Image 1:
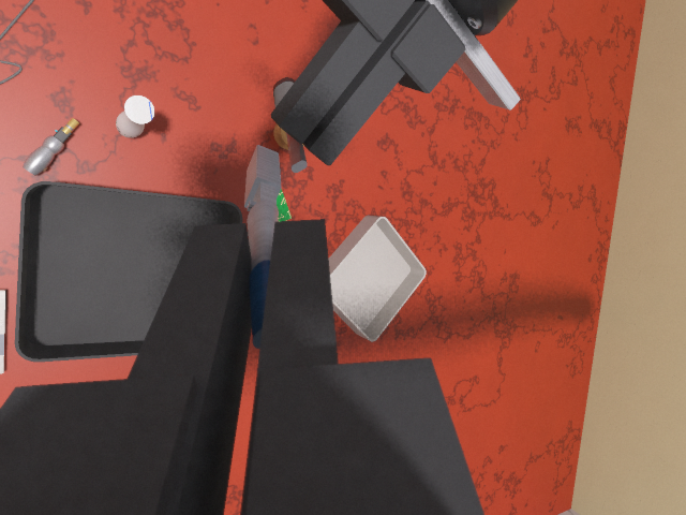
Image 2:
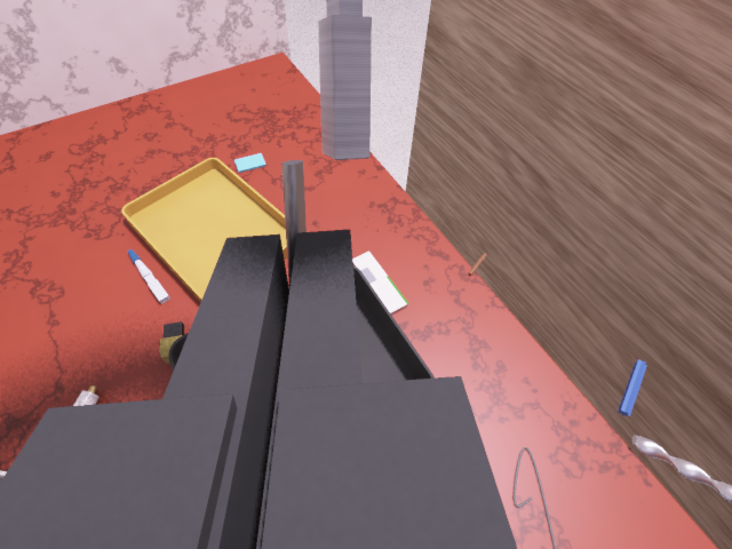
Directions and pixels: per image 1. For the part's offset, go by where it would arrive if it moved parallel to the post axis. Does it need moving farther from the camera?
Yes.
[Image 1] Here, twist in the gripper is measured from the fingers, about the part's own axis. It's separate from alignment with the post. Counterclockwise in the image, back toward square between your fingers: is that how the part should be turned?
Yes
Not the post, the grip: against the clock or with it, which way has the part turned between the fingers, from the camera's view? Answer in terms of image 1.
with
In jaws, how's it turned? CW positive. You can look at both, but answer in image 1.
+28°
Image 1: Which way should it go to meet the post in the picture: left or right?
Right
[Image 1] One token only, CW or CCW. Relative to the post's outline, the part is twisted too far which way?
CCW
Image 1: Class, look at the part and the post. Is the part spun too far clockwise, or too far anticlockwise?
anticlockwise
